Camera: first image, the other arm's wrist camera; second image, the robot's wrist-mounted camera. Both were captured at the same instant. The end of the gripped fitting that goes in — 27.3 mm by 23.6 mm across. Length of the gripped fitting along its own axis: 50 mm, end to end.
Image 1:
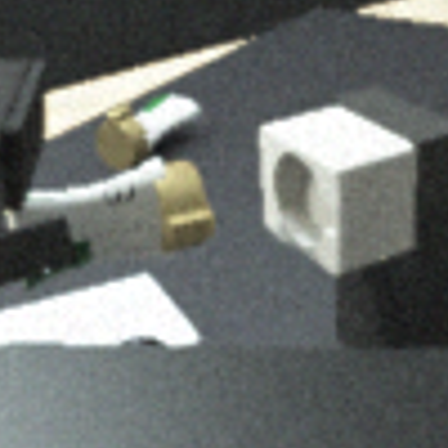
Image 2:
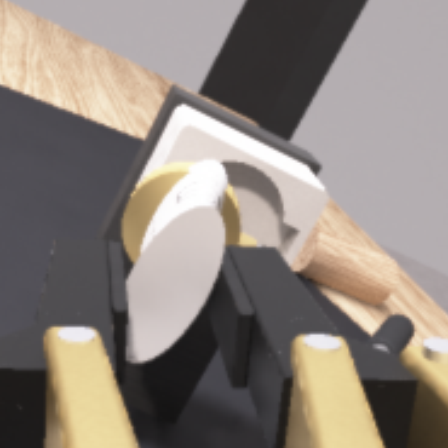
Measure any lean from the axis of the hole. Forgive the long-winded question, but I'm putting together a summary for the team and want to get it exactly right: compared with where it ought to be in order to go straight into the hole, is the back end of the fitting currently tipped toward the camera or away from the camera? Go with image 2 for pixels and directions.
Toward
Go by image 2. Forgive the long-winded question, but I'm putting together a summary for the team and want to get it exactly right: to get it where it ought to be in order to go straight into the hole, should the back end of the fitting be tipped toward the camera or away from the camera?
Away
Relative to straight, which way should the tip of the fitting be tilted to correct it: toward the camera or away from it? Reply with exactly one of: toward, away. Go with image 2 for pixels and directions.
toward
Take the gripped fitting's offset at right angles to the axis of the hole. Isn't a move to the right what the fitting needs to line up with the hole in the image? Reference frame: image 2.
Yes
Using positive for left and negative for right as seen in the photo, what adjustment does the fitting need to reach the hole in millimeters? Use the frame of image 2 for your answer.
-9.2 mm
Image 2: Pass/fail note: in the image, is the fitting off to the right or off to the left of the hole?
Off to the left
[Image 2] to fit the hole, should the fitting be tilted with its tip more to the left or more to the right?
left
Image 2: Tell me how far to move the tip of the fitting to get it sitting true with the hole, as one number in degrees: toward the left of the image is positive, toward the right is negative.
5°
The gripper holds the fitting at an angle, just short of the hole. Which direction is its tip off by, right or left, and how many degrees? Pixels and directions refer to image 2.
Right, 5 degrees
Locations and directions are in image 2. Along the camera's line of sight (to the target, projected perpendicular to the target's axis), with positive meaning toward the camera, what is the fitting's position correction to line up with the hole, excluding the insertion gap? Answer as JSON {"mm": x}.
{"mm": -10.2}
